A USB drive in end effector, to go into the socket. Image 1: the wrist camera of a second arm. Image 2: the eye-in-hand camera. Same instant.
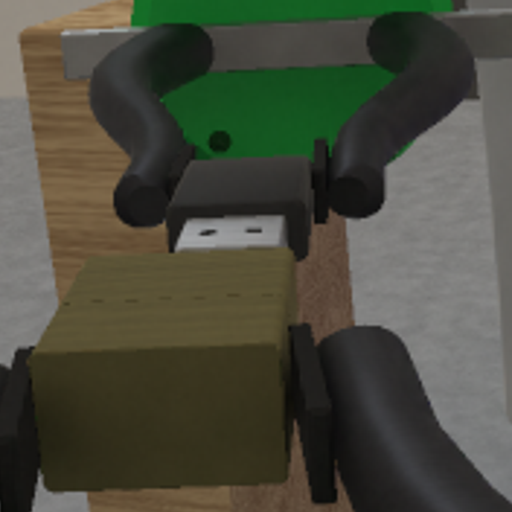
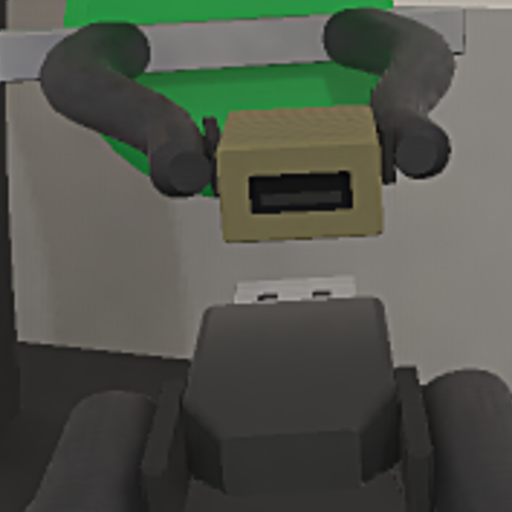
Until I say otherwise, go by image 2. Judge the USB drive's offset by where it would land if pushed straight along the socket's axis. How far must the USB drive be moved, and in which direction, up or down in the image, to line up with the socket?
4.6 mm up
